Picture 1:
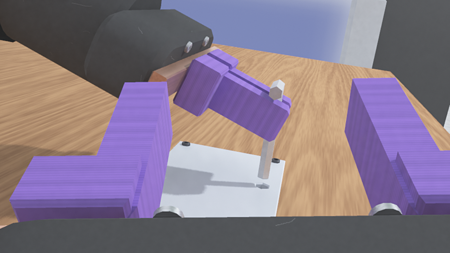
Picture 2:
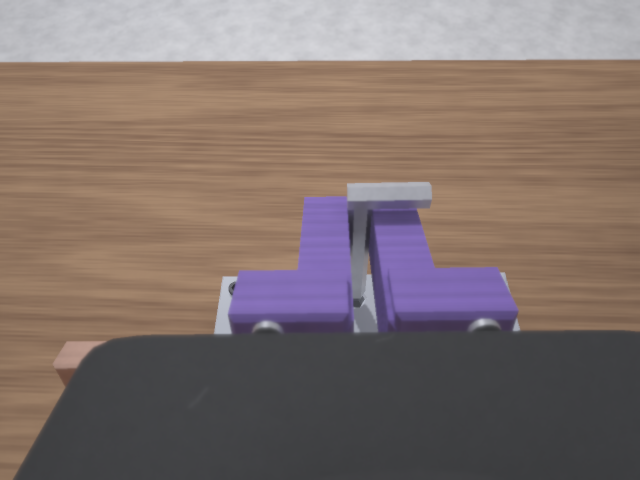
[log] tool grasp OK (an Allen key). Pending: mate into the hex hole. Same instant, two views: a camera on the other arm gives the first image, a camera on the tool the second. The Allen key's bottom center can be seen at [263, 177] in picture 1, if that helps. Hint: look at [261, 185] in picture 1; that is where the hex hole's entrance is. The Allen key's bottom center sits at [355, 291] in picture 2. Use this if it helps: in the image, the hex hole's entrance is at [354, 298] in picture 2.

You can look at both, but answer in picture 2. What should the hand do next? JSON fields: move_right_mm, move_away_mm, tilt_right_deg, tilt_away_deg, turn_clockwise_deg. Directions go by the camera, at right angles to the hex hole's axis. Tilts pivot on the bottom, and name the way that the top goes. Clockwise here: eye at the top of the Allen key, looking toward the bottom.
{"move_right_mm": -0.3, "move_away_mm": 0.1, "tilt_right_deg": 0, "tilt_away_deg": 0, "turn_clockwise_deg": 0}
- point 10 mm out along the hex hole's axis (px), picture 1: [265, 167]
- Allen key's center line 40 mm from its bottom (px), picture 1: [276, 99]
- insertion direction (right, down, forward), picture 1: [-0.13, 0.95, 0.28]
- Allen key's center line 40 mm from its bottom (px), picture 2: [359, 212]
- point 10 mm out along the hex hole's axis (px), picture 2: [354, 282]
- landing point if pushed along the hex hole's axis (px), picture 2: [354, 298]
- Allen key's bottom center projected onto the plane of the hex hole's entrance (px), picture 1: [261, 185]

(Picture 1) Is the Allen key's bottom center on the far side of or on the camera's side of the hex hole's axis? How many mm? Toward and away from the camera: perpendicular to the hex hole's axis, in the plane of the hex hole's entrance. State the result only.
camera's side, 0.3 mm
